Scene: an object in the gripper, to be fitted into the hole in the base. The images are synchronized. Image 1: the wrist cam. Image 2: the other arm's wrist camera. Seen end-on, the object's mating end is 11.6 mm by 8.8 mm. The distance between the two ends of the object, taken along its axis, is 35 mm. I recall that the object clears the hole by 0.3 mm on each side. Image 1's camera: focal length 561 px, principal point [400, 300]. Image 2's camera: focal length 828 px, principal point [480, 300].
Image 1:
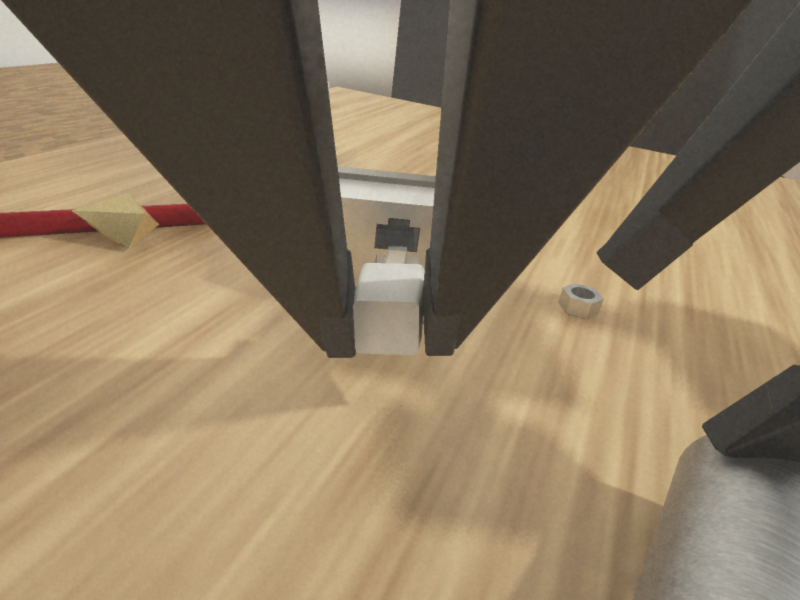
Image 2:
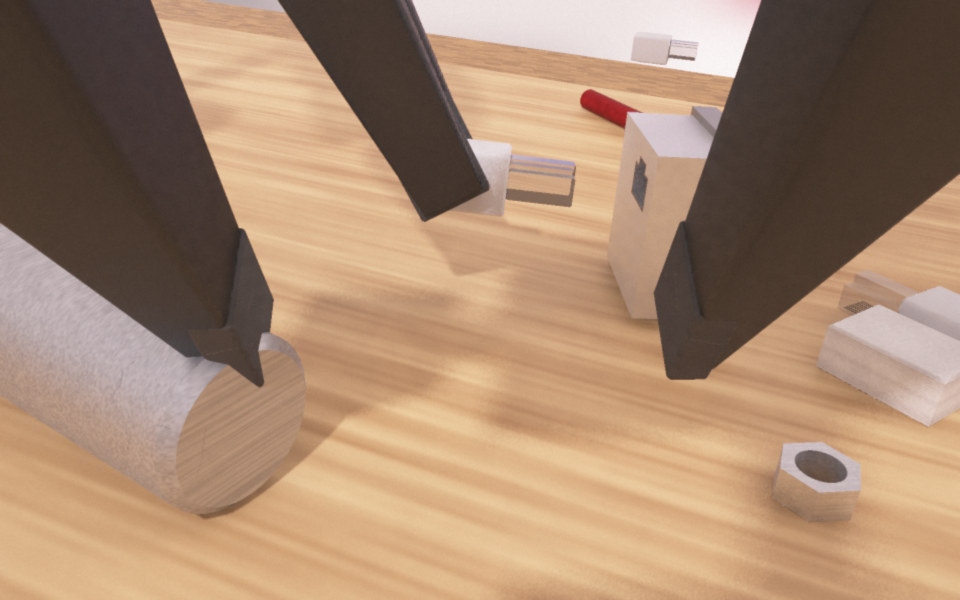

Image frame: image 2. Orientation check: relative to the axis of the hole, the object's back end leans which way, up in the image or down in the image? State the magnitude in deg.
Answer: 4° up
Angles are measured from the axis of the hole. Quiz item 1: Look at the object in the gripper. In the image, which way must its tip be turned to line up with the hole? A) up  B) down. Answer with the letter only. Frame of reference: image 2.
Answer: A
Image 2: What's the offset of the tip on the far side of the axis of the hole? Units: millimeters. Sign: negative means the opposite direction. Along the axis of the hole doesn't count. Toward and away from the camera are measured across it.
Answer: 0.3
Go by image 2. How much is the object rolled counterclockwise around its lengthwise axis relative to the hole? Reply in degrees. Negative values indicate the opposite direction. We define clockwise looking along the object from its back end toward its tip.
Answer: 7
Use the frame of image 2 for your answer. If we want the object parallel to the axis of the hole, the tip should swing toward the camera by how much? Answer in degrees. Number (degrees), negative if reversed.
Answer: -5
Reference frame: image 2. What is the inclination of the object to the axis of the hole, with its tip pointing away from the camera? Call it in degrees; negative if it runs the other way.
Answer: -5
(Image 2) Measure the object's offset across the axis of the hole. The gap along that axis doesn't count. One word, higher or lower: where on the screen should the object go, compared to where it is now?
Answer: higher
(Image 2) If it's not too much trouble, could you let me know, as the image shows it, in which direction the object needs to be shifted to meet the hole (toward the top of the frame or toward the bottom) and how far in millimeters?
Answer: Toward the top of the frame, 1.1 mm
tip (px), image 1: [398, 264]
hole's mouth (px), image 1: [397, 238]
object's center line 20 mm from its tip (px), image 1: [391, 297]
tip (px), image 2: [572, 187]
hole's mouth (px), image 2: [639, 185]
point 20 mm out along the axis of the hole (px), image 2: [553, 182]
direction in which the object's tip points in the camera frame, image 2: [0.99, 0.12, -0.01]
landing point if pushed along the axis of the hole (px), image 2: [638, 190]
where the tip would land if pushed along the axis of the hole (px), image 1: [396, 241]
